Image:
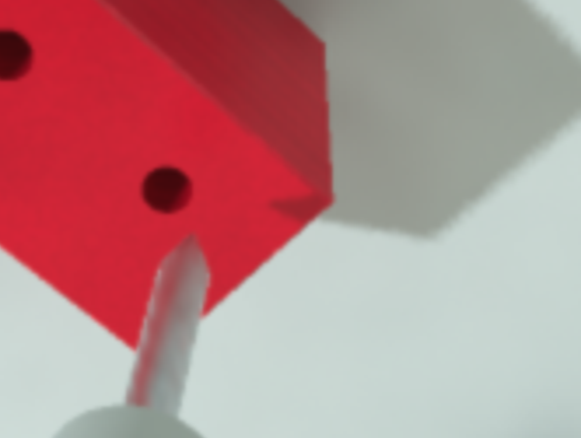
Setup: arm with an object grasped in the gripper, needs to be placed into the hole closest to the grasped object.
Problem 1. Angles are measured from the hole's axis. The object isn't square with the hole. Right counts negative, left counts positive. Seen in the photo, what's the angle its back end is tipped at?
5°

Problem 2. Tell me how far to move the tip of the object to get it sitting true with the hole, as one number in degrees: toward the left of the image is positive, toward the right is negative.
5°

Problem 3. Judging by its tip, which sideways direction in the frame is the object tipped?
Right

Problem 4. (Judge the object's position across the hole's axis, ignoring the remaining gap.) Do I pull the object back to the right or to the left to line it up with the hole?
left

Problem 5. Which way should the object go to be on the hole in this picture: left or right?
left

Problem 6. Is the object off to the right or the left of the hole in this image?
The right
